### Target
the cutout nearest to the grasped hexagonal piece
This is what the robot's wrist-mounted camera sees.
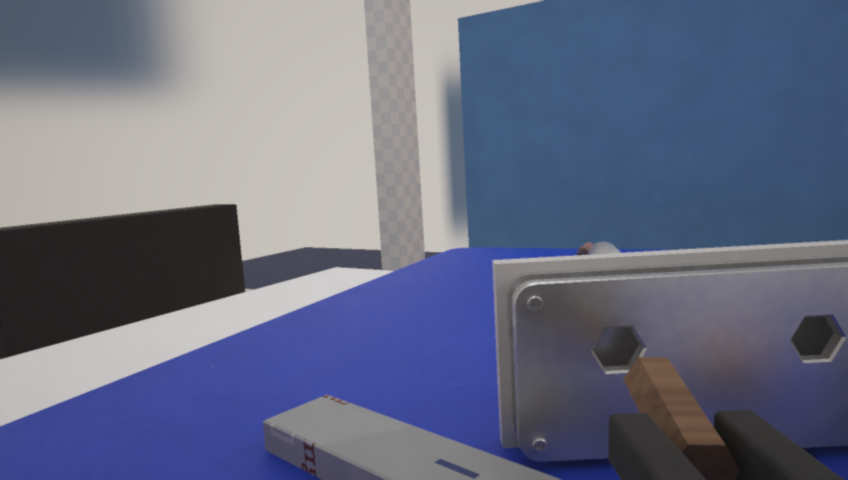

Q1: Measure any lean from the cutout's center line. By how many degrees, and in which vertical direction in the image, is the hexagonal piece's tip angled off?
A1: 8.5° up

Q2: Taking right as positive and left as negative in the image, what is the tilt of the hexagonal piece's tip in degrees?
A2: 4.8°

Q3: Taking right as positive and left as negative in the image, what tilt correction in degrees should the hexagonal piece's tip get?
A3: -4.8°

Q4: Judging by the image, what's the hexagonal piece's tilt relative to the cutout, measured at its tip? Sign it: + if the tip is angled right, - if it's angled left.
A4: 4.8°

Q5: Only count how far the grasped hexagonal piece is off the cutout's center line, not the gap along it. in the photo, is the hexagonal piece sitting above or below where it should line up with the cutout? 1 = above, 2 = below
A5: 2

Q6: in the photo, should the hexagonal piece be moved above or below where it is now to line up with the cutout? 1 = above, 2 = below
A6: 1

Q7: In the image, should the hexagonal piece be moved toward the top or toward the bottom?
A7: Top

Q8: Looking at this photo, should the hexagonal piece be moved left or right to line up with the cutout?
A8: It should be moved left.

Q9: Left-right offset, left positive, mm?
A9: -3 mm
